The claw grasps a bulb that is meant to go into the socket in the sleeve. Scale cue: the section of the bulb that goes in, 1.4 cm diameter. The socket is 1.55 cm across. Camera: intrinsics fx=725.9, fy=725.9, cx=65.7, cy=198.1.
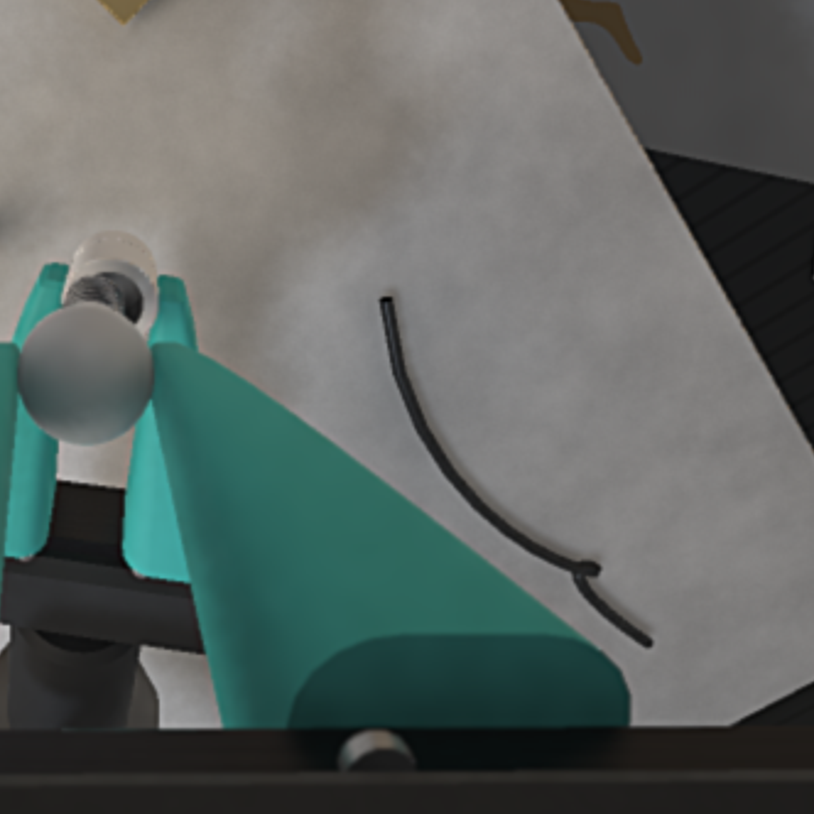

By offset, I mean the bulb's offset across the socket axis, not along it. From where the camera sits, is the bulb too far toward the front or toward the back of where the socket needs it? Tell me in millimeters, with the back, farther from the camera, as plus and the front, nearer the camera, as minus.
-1.2 mm

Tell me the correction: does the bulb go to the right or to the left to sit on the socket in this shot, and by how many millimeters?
To the right, 3.5 millimeters

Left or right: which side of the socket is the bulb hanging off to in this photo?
left

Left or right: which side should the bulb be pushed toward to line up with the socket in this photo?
right

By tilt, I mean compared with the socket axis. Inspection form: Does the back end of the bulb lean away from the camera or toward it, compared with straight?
The back end leans 5° away from the camera.

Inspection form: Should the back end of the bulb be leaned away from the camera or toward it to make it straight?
The back end should be leaned 5° toward the camera.

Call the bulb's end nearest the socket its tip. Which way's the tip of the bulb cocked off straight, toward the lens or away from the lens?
Toward
